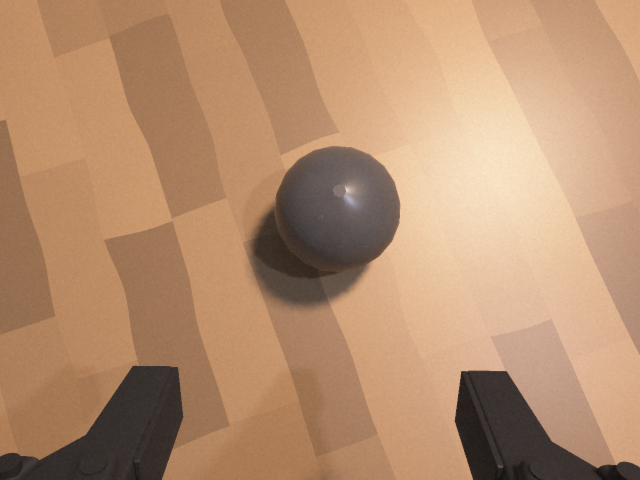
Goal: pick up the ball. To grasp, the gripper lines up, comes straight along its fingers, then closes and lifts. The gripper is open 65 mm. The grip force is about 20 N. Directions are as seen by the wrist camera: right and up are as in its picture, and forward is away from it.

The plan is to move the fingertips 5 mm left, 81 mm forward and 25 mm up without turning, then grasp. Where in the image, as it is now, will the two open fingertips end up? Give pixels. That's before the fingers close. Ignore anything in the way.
(221, 267) and (391, 269)

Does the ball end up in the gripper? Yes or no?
No

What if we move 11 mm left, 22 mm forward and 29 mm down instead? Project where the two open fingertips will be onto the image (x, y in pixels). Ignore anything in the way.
(159, 475) and (396, 478)

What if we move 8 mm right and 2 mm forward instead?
(217, 389) and (489, 393)

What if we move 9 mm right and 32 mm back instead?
(185, 441) and (552, 447)
